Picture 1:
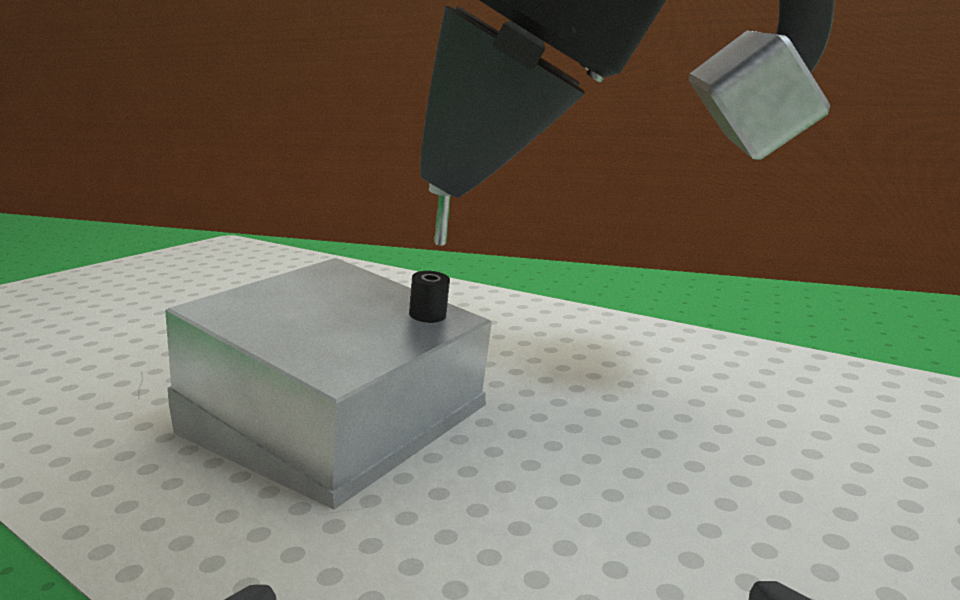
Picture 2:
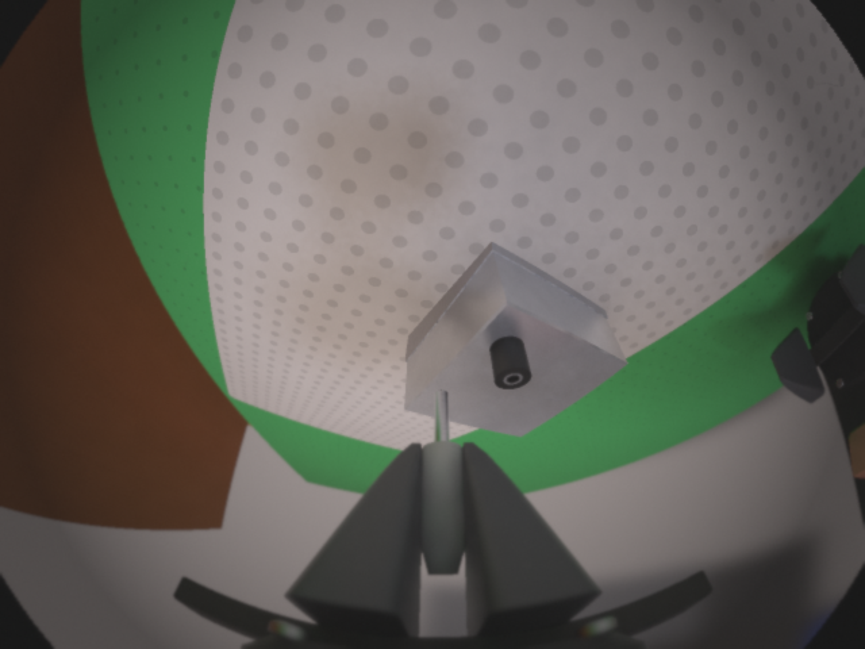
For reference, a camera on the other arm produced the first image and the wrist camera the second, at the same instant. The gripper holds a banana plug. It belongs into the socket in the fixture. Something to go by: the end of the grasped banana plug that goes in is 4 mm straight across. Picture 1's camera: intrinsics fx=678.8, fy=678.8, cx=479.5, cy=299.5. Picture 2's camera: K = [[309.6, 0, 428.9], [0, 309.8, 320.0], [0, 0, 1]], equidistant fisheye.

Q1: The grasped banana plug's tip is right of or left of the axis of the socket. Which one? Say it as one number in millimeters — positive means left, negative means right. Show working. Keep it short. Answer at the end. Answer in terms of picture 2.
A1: Tip at [441, 392], socket at [513, 379]
Gap along the axis ≈ 3.5 mm
Pushed straight in, it lands at [441, 382]
Its miss has a component of 72.1 px left
Scale that way ≈ 3.3 px/mm
Offset = 72.1 / 3.3 = 21.8 mm
Final answer: 21.8
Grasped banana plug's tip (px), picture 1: [440, 244]
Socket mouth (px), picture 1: [431, 277]
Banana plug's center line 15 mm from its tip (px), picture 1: [444, 200]
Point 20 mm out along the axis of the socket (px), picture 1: [436, 215]
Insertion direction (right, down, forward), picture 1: [-0.11, 0.91, 0.40]
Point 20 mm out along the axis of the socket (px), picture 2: [523, 438]
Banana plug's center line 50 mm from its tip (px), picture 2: [443, 570]
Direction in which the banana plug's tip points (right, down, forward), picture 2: [0.01, -0.70, 0.72]
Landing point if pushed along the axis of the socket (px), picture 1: [439, 253]
